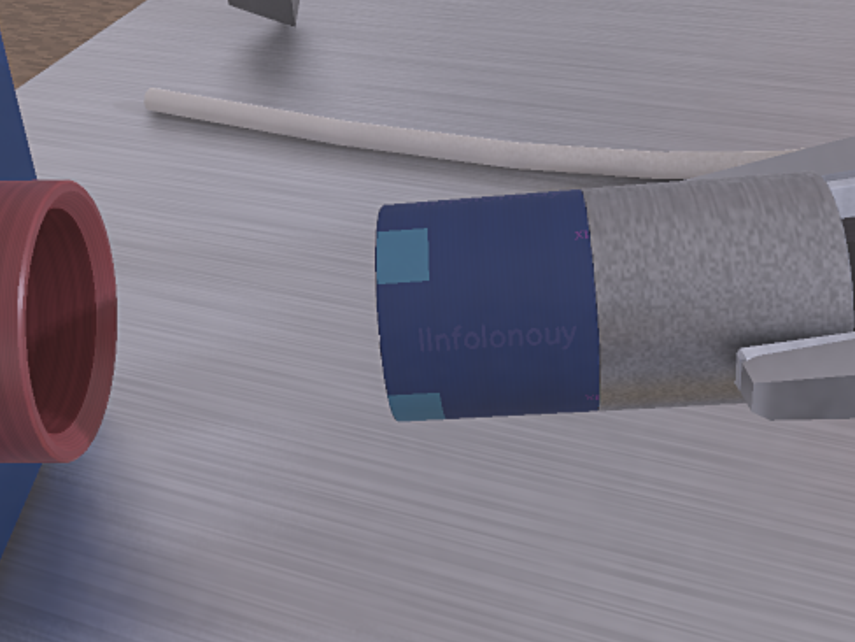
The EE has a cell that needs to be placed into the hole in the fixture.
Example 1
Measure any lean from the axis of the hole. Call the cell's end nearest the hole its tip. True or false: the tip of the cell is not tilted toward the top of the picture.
True
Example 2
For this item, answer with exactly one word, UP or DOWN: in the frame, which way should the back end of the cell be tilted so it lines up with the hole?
DOWN
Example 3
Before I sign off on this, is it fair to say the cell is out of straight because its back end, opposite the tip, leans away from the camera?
No
